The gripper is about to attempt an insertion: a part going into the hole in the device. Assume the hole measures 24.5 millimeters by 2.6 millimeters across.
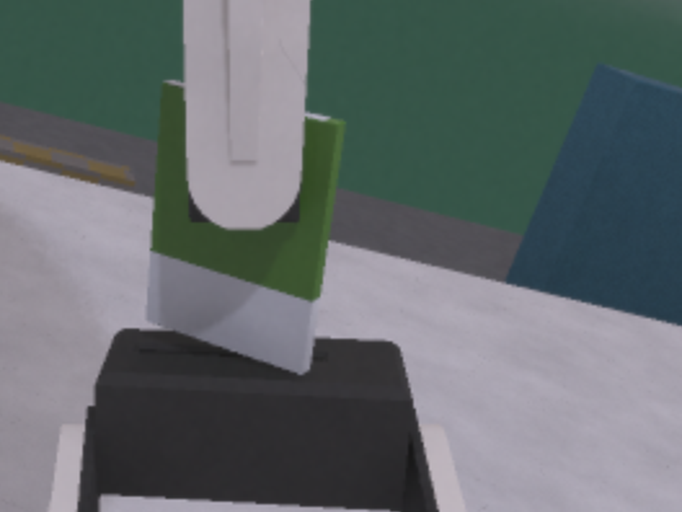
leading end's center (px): (225, 345)
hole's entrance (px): (230, 351)
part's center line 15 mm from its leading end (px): (236, 237)
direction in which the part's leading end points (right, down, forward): [-0.07, 0.86, 0.51]
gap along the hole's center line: 1 mm
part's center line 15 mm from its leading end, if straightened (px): (229, 232)
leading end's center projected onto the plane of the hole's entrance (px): (224, 356)
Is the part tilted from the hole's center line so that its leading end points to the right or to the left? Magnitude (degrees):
left, 3°
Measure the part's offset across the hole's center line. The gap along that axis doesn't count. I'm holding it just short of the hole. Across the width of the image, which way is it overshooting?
To the left.
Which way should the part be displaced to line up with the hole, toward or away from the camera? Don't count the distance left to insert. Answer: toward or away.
away
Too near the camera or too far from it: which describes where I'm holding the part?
Too near the camera.
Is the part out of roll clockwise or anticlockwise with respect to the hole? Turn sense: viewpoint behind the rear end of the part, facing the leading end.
clockwise
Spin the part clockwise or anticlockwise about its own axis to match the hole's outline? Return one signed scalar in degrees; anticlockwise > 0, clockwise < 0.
28
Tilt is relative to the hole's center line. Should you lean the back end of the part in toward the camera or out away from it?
away
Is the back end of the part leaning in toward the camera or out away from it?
toward
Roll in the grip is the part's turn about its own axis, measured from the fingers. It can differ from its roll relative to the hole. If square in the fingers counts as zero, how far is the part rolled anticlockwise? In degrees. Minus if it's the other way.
-28
